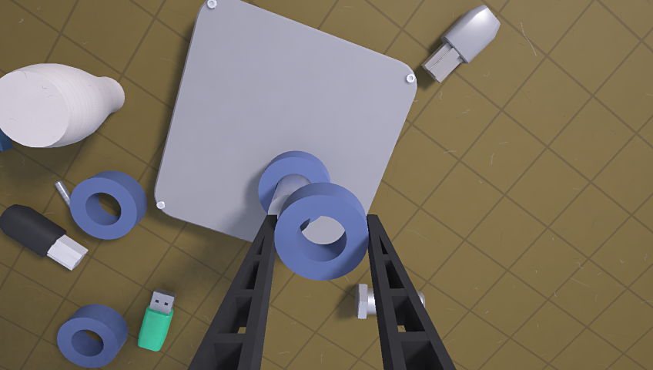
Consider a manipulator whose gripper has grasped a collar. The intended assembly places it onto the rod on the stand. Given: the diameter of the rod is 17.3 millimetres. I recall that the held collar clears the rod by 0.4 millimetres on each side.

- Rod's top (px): [289, 215]
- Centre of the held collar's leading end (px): [322, 223]
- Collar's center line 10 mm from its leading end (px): [321, 234]
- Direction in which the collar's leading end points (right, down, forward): [0.01, -0.34, 0.94]
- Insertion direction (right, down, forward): [-0.02, -0.30, 0.95]
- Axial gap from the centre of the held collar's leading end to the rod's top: 7.4 mm
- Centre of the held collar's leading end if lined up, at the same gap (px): [287, 221]
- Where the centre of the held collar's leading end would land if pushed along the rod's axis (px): [322, 216]

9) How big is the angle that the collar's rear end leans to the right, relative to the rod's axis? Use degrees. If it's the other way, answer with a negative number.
-1

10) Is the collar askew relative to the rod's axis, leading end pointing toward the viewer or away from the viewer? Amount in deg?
2° toward
